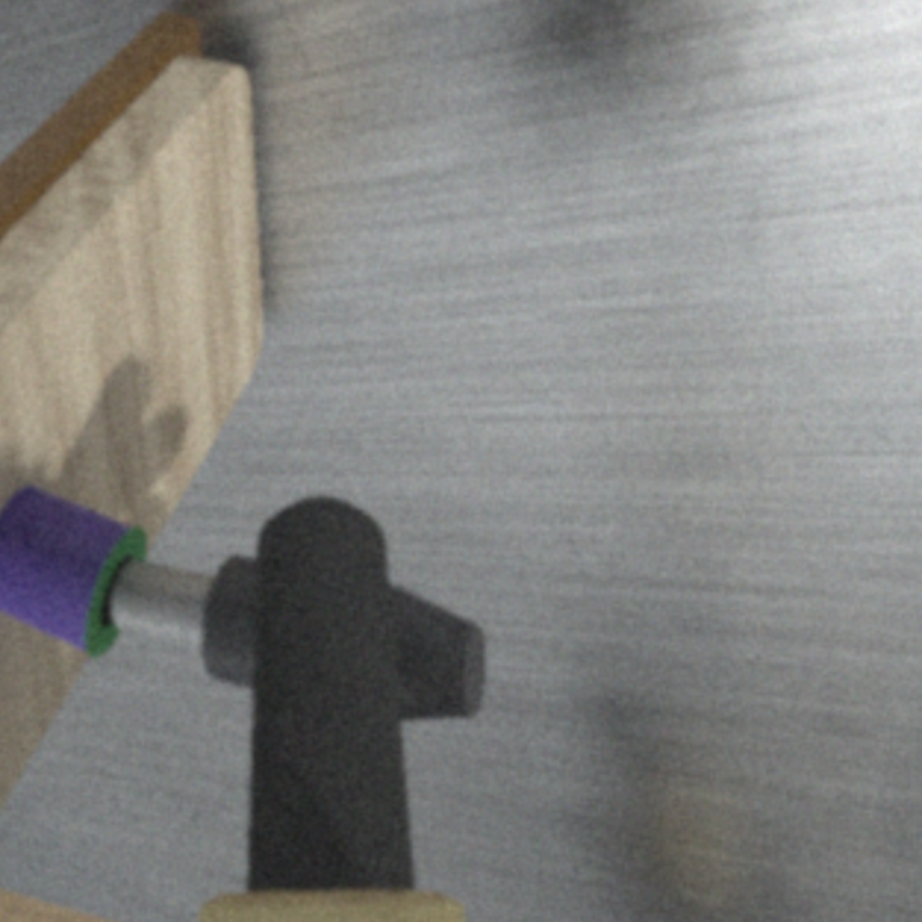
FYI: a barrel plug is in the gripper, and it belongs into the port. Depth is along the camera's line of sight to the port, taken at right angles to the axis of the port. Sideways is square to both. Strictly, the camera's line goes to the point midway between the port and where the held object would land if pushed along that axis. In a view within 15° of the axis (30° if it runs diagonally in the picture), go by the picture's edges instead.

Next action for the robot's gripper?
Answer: Swing the barrel plug's rear end 8 degrees toward the bottom of the picture and 11 degrees away from the viewer, pivoting on its leading end. Then slide it straight in.
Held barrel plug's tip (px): (122, 592)
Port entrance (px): (117, 590)
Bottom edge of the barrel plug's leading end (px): (116, 617)

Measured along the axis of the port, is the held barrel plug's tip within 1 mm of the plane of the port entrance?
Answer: Yes
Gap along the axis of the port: 0.6 mm
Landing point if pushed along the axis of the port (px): (117, 590)
